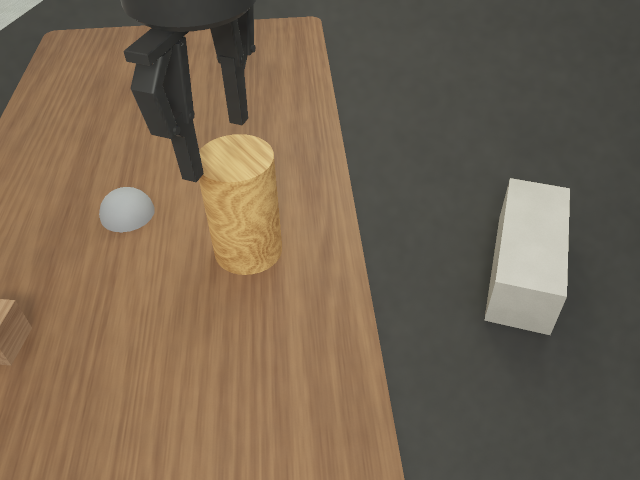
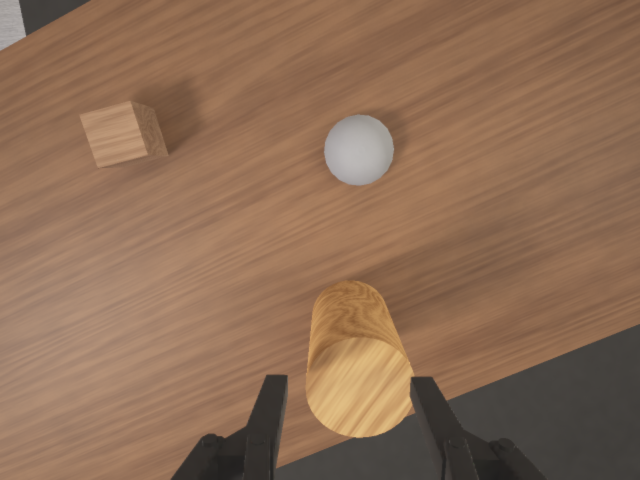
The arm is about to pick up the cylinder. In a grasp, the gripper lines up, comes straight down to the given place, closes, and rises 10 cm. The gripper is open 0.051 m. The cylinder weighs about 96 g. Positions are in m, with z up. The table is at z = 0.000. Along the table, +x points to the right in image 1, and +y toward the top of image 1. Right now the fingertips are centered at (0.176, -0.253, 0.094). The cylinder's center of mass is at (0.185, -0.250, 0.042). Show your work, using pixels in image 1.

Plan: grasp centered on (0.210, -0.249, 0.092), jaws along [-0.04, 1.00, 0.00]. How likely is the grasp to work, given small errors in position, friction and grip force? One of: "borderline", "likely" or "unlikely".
Open fingertips: (274, 121) and (272, 170)
Their height above the table: 0.092 m
Way in: clear.
Between the pads: nothing. They close 0.008 m short of it.
Answer: unlikely
